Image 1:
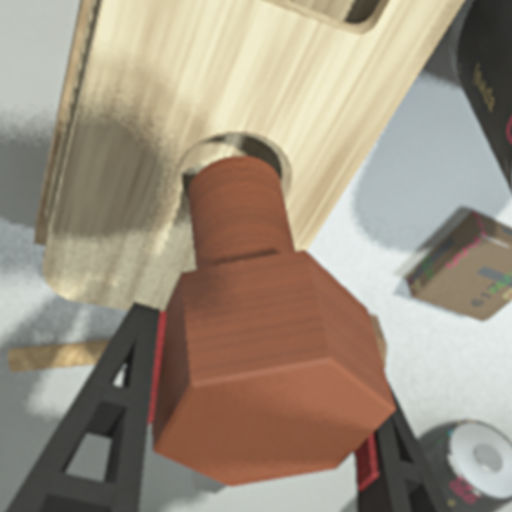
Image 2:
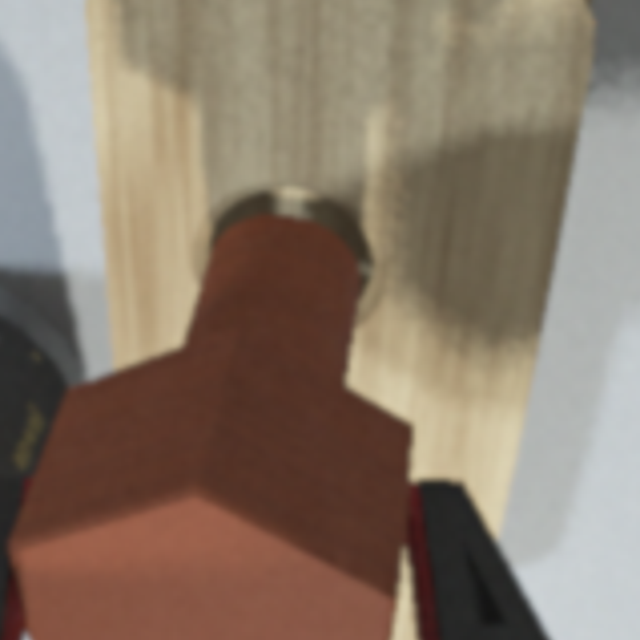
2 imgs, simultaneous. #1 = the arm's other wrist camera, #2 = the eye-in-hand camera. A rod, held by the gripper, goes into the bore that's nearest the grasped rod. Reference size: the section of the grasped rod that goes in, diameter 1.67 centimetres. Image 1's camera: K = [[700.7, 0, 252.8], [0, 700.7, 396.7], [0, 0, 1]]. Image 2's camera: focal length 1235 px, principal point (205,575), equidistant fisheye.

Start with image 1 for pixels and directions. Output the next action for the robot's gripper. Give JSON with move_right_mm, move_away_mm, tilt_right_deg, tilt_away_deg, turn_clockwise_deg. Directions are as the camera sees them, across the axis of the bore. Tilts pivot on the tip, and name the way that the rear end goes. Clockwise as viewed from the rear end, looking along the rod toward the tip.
{"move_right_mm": -0.1, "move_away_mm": -0.3, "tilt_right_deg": 0, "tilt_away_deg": 0, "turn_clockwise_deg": 0}
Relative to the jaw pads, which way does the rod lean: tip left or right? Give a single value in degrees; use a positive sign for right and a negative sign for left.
-9
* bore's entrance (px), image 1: (232,183)
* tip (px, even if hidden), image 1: (234,190)
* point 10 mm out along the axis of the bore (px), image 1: (239,222)
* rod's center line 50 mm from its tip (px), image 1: (273,431)
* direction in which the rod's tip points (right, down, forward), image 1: [-0.12, -0.83, 0.55]
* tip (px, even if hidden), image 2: (284,273)
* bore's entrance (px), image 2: (288,267)
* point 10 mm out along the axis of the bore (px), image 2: (276,322)
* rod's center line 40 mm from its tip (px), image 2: (223,547)
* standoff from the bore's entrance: 1.6 mm
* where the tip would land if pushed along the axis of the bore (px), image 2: (286,265)
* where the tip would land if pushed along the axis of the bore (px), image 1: (233,184)
